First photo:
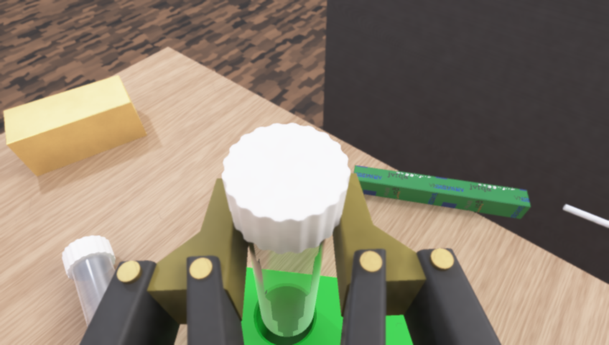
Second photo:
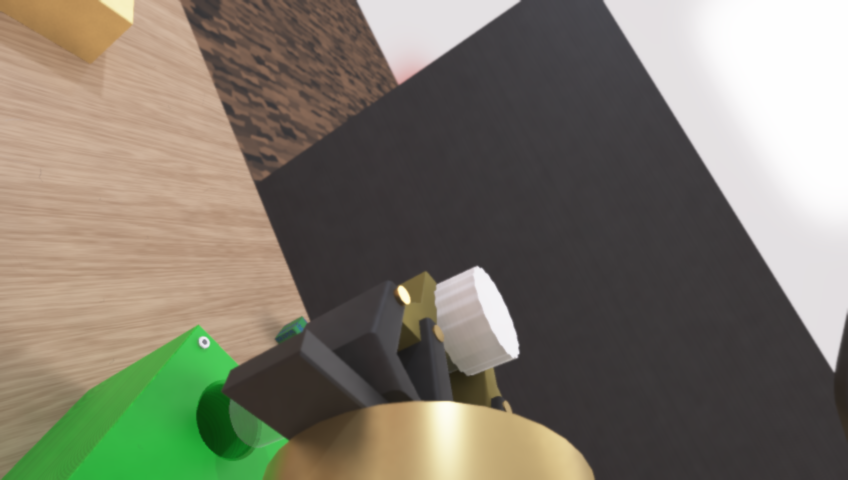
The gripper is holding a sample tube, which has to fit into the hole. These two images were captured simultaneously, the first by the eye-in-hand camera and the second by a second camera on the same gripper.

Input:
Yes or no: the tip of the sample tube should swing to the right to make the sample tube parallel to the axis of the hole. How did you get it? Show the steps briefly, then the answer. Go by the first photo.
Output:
Tip at (287, 309)
50 mm back along its center line: (287, 256)
If it were straight, that would be at (279, 256)
The difference has a component of 7.7 px to the right
At about 3.1 px/mm, that's 7.7 / 3.1 = 2.5 mm
Its rear end leans asin(2.5 / 50) = 3° that way, so its tip points to the left
Final answer: yes

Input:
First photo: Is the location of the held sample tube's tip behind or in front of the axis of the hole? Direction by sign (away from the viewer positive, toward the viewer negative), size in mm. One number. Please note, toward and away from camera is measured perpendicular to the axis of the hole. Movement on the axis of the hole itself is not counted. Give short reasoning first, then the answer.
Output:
The first photo: tip at (287, 309), hole at (285, 313)
The second photo: tip at (253, 414), hole at (231, 418)
Let g be the gap along the axis, d the offset away from the first photo's camera, and s the offset to the right in the first photo
s ≈ 1.3 mm
In the first photo it looks 1.6 mm out along the axis: 0.31 g + 0.95 d - 0.01 s = 1.6
In the second photo it looks 6.9 mm out along the axis: 0.7 g + 0.48 d + 0.53 s = 6.9
Solving: g = 9.9 mm, d = -1.5 mm
Final answer: -1.5
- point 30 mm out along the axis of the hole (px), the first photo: (280, 288)
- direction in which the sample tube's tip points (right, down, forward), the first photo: [-0.03, 0.64, 0.77]
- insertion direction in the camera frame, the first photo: [0.02, 0.64, 0.77]
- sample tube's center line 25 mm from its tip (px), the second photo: (309, 390)
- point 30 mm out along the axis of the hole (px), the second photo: (293, 388)
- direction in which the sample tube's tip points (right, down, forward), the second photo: [-0.86, 0.42, 0.30]
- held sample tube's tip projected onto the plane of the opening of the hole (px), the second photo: (233, 424)
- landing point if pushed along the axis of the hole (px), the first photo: (288, 316)

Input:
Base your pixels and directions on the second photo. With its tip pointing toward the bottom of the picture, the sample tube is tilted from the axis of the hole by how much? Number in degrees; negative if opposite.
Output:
-2

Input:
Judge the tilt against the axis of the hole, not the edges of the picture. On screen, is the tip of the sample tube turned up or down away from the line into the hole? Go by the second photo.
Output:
up
